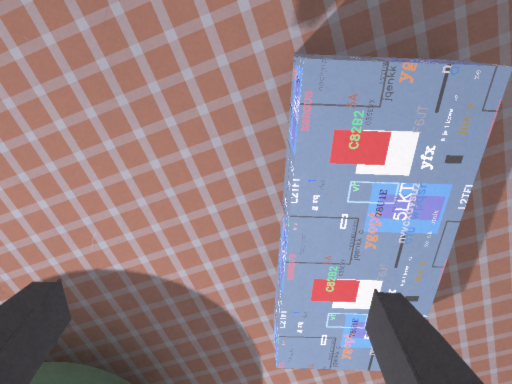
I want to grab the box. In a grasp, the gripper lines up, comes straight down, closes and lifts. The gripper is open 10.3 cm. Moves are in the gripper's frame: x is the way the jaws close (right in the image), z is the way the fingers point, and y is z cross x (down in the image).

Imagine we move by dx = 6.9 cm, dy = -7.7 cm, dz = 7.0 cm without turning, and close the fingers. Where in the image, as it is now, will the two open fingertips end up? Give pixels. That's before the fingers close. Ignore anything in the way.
(274, 52) and (509, 61)

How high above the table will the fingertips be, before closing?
1.6 cm

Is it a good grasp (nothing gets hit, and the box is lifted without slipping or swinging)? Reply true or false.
true
